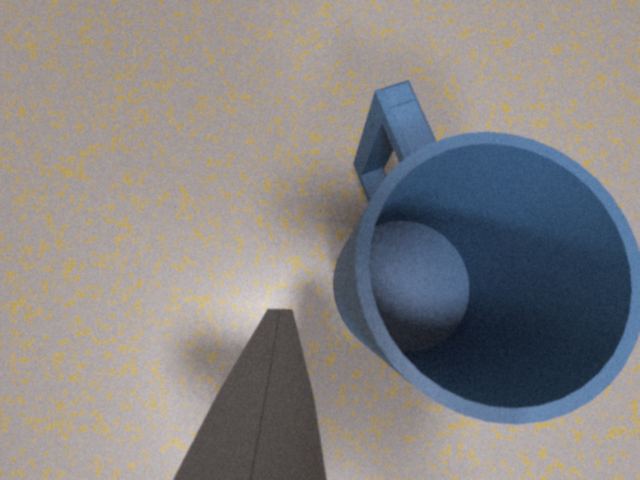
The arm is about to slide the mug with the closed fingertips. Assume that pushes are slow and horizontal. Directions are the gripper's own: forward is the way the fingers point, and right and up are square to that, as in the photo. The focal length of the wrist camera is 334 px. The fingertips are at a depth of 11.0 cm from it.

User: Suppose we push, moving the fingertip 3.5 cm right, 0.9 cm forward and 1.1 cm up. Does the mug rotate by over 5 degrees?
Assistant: No
